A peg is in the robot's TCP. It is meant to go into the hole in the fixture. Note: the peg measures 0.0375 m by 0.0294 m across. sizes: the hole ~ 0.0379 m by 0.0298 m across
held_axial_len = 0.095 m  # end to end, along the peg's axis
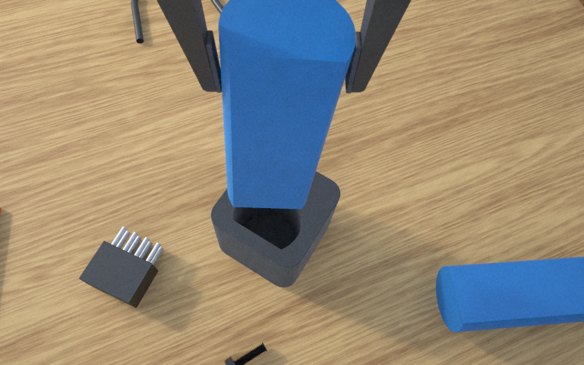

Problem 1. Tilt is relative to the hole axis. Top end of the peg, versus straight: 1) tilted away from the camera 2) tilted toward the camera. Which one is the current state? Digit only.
1
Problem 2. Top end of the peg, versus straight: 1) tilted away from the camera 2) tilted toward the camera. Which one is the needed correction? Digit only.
2
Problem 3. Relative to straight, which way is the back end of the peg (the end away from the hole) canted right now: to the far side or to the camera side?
Far side
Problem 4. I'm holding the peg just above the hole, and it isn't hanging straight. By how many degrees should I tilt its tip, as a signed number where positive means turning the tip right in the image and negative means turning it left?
3°
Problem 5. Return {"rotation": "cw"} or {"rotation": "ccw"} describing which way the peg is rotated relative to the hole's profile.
{"rotation": "ccw"}
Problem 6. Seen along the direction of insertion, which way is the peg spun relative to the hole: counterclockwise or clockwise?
It's spun counterclockwise.
